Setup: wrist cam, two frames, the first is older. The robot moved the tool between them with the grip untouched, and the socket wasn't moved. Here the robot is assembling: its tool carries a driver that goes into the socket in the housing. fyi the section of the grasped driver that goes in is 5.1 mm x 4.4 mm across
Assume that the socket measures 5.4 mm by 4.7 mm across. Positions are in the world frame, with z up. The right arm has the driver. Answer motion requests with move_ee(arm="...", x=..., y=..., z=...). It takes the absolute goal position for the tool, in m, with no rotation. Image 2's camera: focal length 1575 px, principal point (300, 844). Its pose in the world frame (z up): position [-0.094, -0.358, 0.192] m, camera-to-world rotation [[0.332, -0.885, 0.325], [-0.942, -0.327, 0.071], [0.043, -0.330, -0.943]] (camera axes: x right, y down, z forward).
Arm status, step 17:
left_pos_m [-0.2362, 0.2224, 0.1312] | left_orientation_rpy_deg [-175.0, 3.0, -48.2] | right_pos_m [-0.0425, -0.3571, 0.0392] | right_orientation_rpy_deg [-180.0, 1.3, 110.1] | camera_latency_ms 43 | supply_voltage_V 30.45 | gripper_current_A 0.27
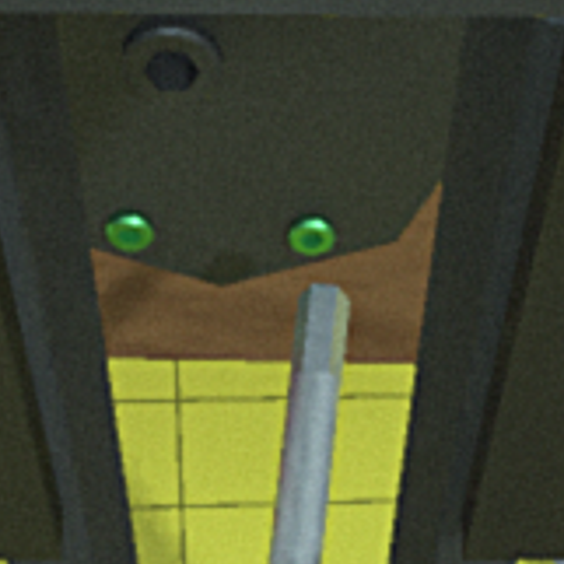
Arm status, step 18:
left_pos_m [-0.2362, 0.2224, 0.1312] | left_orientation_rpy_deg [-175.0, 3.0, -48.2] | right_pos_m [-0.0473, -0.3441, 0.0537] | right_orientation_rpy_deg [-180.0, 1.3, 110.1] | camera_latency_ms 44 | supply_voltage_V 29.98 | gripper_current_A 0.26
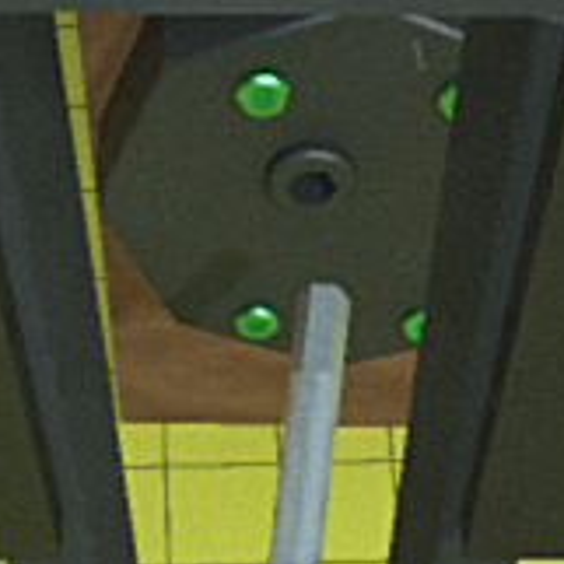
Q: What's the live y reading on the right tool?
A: -0.3441 m

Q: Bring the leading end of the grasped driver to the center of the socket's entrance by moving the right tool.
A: move_ee(arm="right", x=-0.0351, y=-0.3385, z=0.0537)

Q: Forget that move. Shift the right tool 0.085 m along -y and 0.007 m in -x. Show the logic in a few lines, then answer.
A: Now at [-0.0473, -0.3441, 0.0537]
Move by [-0.0070, -0.0850, 0.0000]
x: -0.0473 - 0.0070 = -0.0543
y: -0.3441 - 0.0850 = -0.4291
z: 0.0537 + 0.0000 = 0.0537
So: move_ee(arm="right", x=-0.0543, y=-0.4291, z=0.0537)

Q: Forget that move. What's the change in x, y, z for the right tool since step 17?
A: [-0.0048, 0.0130, 0.0145]
